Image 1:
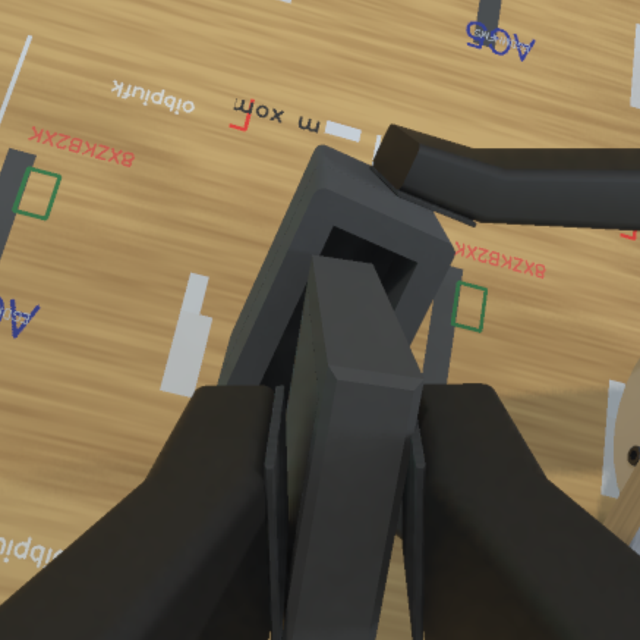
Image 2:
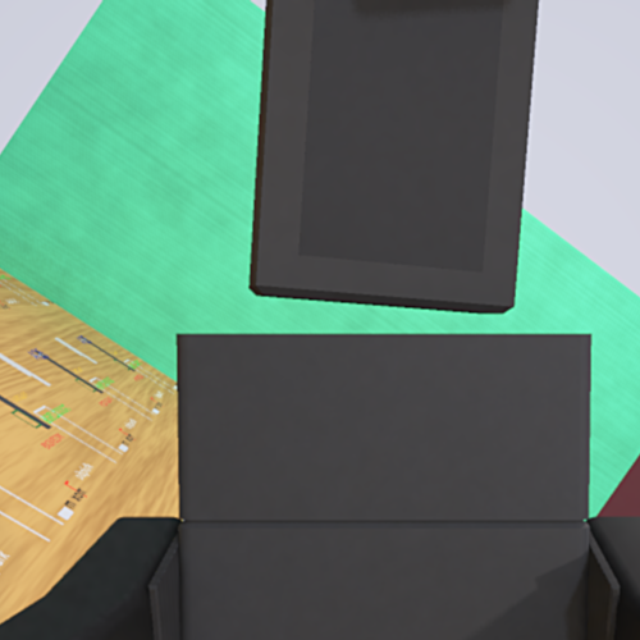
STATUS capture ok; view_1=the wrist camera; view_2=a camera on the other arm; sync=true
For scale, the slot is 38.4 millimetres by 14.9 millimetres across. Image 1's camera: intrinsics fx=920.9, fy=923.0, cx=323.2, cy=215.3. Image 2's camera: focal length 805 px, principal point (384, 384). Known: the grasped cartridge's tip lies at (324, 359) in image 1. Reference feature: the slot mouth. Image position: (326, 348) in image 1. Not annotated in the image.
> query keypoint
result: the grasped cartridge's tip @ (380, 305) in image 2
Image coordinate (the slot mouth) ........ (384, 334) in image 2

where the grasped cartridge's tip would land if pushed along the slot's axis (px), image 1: (324, 350)
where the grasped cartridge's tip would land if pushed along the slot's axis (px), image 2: (380, 334)
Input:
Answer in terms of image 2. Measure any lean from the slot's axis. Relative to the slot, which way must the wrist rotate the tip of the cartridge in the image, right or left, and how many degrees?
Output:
Right, 4 degrees
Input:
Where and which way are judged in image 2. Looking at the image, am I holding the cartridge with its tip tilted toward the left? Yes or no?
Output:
Yes
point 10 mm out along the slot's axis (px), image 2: (384, 256)
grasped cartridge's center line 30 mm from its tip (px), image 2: (397, 68)
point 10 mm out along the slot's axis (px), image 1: (326, 371)
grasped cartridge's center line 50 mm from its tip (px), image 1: (345, 506)
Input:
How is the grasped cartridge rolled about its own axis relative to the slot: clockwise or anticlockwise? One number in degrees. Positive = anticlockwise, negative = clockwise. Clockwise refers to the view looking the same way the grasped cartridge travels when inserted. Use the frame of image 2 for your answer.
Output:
15
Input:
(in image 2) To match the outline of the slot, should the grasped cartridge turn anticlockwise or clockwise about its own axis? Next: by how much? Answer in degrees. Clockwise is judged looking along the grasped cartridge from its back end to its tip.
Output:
clockwise, 15°
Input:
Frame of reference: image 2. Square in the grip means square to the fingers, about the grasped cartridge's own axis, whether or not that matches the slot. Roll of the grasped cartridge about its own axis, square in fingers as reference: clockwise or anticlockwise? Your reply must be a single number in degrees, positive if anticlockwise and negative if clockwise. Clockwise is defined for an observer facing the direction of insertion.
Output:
-10
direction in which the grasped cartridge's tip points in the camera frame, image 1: [-0.04, -0.16, 0.99]
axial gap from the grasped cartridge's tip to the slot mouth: 0.4 cm
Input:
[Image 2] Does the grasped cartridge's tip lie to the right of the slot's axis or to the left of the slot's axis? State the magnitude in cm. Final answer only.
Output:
0.0 cm
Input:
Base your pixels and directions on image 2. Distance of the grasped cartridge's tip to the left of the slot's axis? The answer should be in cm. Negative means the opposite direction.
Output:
0.0
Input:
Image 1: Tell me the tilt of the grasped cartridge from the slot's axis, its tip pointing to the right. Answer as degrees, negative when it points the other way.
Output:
-2
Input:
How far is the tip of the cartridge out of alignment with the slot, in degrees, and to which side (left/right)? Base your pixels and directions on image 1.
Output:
2 degrees, left
